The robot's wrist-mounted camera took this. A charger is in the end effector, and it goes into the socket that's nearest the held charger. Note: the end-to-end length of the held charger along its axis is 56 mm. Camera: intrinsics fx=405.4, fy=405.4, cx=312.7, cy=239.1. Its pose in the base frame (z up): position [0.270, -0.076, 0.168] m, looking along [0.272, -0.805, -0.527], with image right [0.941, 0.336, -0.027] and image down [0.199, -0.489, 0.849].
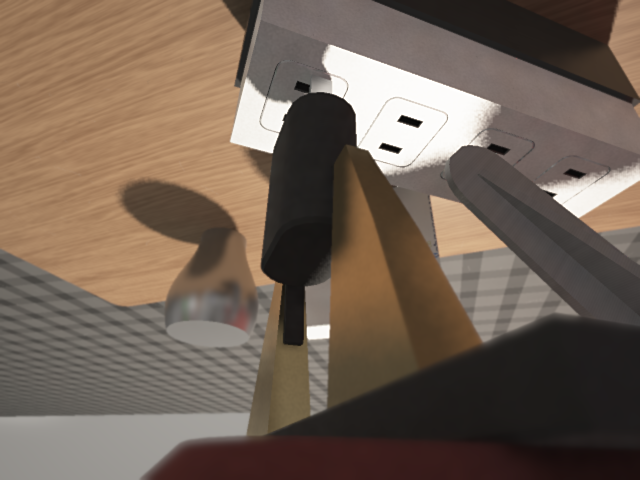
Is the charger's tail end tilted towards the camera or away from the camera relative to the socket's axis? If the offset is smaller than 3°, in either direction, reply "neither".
neither
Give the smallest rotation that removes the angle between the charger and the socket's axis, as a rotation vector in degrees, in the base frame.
[0, 0, 0]
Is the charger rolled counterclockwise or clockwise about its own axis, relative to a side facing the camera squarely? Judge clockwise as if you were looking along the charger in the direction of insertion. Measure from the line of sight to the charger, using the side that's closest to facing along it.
clockwise
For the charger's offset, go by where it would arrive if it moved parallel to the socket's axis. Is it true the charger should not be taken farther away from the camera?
No
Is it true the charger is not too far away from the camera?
Yes
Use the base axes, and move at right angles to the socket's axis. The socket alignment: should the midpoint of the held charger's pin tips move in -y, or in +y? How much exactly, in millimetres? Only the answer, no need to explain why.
-y, 4.7 mm
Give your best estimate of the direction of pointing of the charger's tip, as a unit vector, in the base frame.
[0.00, 0.00, -1.00]
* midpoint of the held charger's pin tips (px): [313, 96]
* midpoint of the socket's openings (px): [301, 105]
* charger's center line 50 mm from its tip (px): [308, 238]
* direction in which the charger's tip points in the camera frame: [0.03, -0.85, 0.53]
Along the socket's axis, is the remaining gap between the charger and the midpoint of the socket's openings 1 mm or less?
yes
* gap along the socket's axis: 0.2 mm
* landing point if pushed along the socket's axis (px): [313, 95]
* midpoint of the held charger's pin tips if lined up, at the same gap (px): [301, 105]
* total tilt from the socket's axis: 0.0°
